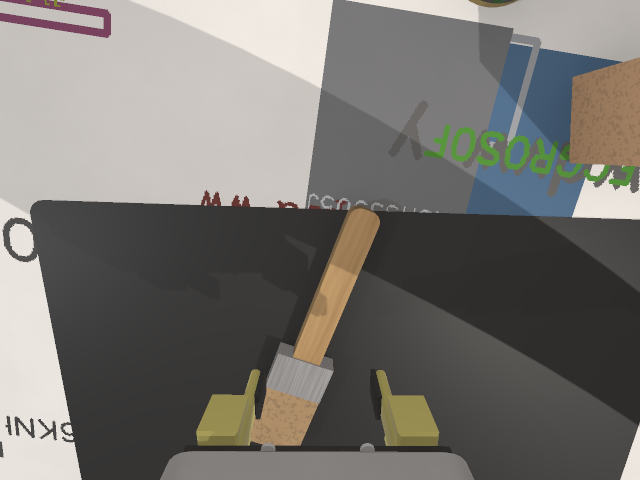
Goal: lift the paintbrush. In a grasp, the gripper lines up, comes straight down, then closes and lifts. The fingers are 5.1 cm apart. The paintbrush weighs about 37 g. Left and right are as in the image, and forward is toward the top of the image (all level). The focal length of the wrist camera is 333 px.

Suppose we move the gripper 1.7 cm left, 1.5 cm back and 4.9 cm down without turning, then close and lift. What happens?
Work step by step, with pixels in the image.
Open fingertips: (253, 349) and (332, 350)
Their height above the table: 0.5 cm
Way in: clear.
The fingers overlap it by 0.8 cm from their tips.
Width at the pads: 3.2 cm
Once gripped, the pads press on it about 15° from head-on.
Weight: about 37 g
Center of mass: (307, 353), 0.5 cm horizontally from the middle of where it's gripped
The pads can hold that.
Answer: It's held firmly, and lifts cleanly.

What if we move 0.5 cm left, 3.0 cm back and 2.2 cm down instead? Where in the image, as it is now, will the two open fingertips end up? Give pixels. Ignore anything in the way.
(266, 399) and (354, 399)

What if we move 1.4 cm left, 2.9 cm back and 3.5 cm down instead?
(254, 382) and (336, 382)
